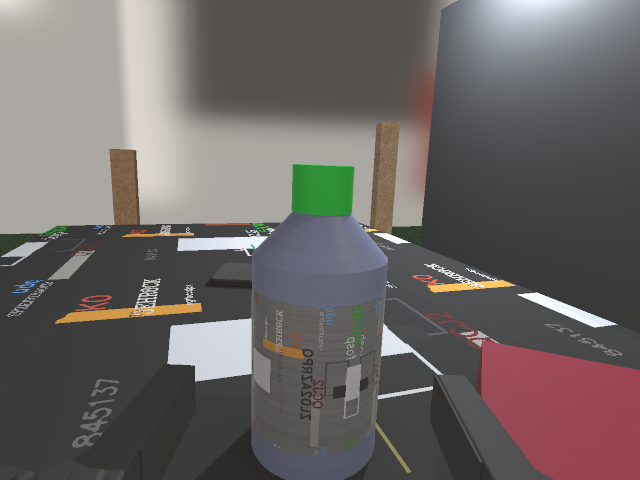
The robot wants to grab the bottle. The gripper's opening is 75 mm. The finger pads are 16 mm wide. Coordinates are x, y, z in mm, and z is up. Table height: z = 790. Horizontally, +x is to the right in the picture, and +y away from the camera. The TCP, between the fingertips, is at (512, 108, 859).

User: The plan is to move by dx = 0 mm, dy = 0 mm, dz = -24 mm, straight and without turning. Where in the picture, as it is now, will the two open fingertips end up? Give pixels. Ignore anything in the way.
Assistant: (197, 455) and (424, 463)

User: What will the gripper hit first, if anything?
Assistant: Nothing
